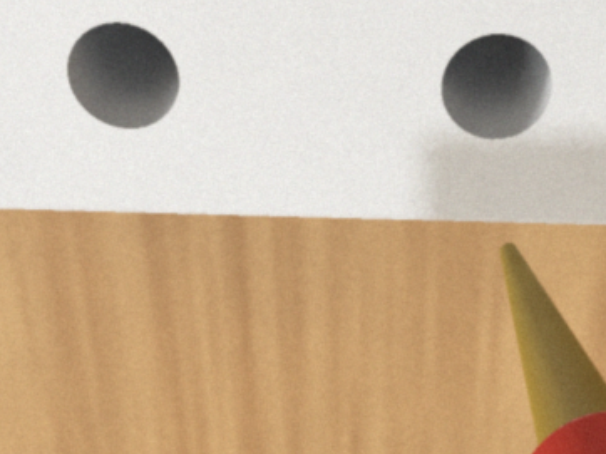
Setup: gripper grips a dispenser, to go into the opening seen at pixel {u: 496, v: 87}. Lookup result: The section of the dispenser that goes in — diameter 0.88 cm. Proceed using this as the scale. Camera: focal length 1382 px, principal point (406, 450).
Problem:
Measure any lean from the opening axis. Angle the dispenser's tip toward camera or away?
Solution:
away
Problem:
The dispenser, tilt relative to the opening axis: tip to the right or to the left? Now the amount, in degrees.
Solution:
left, 10 degrees
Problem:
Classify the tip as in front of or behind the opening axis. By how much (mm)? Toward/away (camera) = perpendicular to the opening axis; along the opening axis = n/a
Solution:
behind, 14.0 mm
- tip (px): (507, 249)
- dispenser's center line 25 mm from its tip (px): (581, 429)
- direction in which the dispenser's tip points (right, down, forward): [-0.21, -0.72, 0.66]
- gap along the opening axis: 6.8 mm
